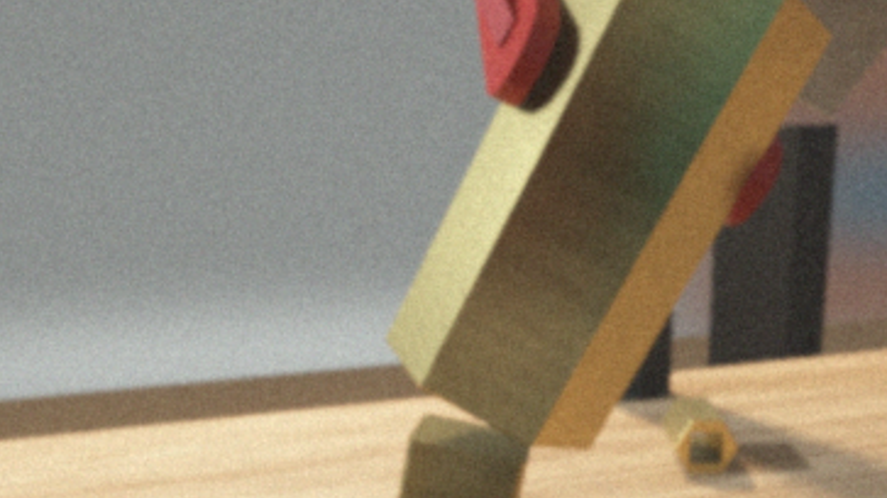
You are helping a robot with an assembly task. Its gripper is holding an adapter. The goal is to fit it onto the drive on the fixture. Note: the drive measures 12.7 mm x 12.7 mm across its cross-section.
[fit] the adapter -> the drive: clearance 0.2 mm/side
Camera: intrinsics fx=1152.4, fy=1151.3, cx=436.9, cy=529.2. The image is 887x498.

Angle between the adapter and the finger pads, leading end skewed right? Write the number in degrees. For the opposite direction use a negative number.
0

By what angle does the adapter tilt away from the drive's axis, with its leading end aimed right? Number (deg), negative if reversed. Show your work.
Leading end at [486, 396]
30 mm back along its center line: [625, 139]
If it were straight, that would be at [544, 110]
The difference has a component of 85.4 px right
At about 9.92 px/mm, that's 85.4 / 9.92 = 8.6 mm
Its tail end leans asin(8.6 / 30) = 17° that way, so its leading end points left
Answer: -17

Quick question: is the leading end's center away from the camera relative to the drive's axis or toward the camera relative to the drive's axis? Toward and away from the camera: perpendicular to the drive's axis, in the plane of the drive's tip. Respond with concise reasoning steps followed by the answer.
Leading end at [486, 396], drive at [473, 436]
Gap along the axis ≈ 4.3 mm
Pushed straight on, it lands at [479, 433]
Its miss has a component of 4.7 px away from the camera
Scale that way ≈ 2.29 px/mm
Offset = 4.7 / 2.29 = 2.1 mm
Answer: away

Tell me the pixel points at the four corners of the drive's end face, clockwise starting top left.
[425, 412], [534, 435], [525, 464], [406, 438]

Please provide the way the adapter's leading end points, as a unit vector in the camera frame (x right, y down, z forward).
[-0.45, 0.82, 0.34]

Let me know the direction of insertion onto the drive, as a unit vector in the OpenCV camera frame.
[-0.18, 0.93, 0.33]

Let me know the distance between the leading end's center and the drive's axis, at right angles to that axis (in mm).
2.1 mm
